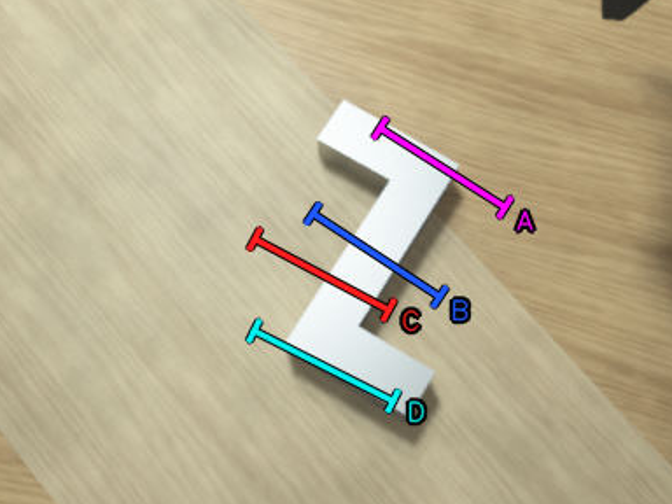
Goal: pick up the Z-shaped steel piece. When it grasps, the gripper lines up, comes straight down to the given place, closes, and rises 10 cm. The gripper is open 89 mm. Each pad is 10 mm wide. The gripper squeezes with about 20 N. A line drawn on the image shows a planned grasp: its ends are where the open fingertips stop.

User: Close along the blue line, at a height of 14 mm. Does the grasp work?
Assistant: Yes.
